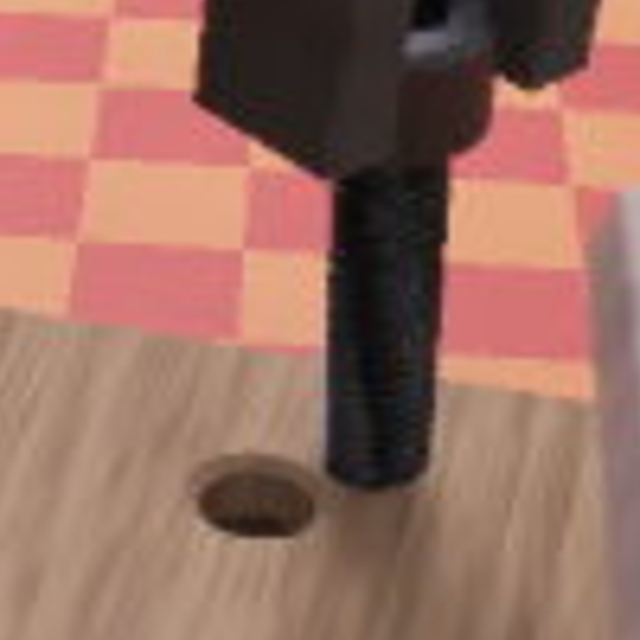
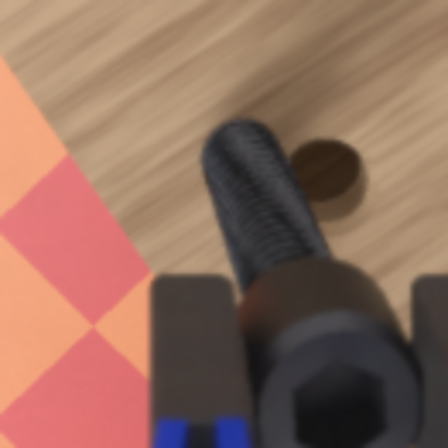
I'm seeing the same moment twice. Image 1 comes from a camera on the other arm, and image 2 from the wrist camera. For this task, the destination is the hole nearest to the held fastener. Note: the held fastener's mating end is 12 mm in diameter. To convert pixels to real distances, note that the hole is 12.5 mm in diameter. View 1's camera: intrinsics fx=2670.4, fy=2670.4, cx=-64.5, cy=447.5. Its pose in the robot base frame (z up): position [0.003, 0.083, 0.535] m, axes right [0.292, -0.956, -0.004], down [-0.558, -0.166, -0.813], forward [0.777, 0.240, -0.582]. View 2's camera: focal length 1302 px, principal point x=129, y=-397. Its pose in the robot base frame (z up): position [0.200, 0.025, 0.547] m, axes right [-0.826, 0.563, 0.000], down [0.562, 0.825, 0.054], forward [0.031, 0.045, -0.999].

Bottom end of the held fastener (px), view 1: x=374, y=458
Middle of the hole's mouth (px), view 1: x=256, y=494
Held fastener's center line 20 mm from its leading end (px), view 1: x=383, y=308
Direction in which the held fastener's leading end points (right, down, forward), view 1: [0.06, 0.77, 0.64]
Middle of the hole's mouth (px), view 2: x=326, y=185
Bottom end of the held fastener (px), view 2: x=241, y=157
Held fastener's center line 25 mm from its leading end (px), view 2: x=277, y=250
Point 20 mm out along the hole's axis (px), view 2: x=350, y=263
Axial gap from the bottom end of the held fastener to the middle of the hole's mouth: 1.9 mm
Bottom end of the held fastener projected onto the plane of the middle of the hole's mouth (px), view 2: x=239, y=150
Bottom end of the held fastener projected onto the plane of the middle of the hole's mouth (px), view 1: x=373, y=473

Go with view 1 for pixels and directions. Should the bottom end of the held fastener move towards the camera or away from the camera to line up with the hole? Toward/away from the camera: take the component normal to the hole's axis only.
Towards

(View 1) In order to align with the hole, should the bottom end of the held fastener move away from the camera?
No

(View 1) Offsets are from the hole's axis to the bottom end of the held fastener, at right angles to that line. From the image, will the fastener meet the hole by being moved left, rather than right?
Yes

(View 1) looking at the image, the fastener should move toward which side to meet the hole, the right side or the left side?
the left side

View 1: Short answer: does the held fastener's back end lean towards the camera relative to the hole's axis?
Yes

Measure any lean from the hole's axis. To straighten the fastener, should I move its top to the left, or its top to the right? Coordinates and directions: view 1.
Top to the right

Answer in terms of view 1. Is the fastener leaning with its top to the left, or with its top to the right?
Top to the left
